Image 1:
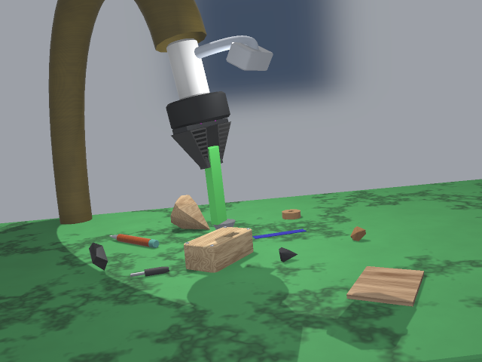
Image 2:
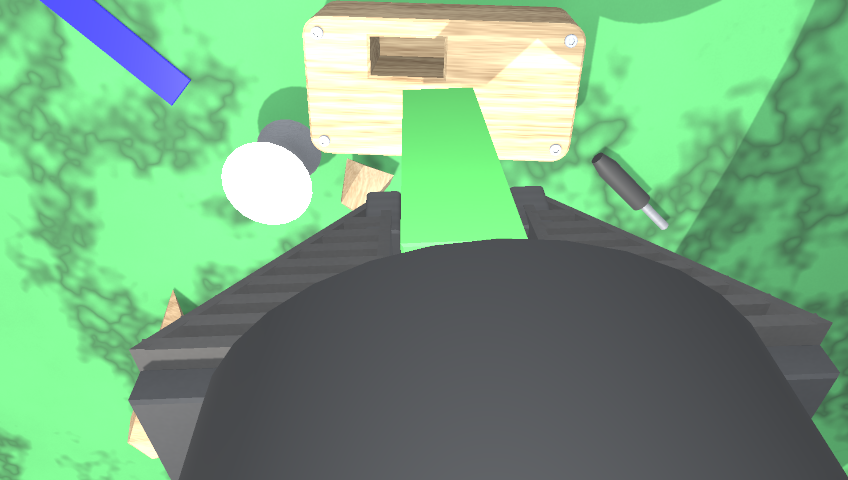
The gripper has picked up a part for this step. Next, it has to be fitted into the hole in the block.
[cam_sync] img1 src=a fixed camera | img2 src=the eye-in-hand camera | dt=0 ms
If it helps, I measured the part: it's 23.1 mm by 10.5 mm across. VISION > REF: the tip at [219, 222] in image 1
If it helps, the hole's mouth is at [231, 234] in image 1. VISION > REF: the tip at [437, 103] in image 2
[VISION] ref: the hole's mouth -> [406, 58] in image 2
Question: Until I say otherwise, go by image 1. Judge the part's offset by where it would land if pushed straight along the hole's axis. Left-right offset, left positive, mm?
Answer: 15.1 mm

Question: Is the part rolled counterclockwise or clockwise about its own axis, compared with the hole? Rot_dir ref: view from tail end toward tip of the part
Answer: Counterclockwise

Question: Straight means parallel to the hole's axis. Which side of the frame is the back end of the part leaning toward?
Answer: Left

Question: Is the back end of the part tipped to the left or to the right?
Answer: left

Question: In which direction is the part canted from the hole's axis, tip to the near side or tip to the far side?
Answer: Far side

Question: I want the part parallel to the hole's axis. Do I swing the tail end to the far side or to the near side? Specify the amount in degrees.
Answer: 4° to the far side

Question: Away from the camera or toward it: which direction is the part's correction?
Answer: Away from the camera.

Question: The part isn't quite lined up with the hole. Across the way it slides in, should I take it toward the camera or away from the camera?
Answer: away

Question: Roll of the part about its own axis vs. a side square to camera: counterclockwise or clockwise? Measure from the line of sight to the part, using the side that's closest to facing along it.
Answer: Clockwise
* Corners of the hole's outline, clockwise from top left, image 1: [222, 236], [232, 231], [240, 232], [230, 237]
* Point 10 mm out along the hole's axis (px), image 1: [230, 227]
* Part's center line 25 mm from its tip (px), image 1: [217, 204]
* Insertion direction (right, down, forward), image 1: [0.08, 0.99, 0.14]
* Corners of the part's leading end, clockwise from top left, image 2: [404, 90], [471, 88], [470, 116], [405, 118]
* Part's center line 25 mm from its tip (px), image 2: [441, 128]
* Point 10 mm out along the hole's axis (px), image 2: [404, 65]
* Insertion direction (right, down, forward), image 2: [0.05, -0.51, 0.86]
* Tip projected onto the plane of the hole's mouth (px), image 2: [439, 87]
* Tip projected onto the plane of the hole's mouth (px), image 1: [220, 236]

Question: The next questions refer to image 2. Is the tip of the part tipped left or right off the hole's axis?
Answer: Left

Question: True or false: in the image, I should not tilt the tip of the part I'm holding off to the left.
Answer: True
